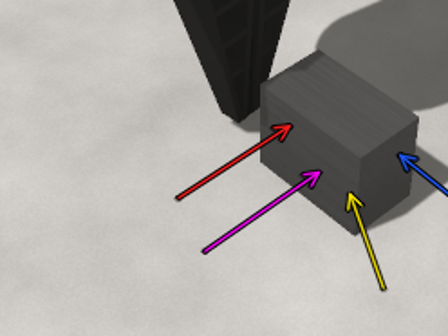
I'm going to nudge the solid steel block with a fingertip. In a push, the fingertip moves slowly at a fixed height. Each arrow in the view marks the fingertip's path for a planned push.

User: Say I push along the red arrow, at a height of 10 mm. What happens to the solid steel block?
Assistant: It slides, and turns clockwise by about 40° (seen from above).
